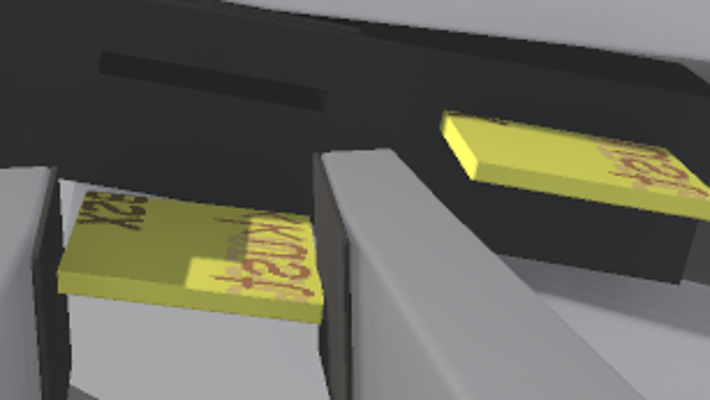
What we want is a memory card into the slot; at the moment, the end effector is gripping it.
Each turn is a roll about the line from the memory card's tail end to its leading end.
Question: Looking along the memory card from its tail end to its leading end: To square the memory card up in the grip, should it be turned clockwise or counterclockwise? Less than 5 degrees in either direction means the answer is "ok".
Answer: counterclockwise
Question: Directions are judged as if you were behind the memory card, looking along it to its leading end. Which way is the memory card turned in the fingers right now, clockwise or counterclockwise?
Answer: clockwise
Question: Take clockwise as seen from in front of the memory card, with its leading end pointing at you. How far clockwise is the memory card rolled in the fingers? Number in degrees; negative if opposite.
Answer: -9
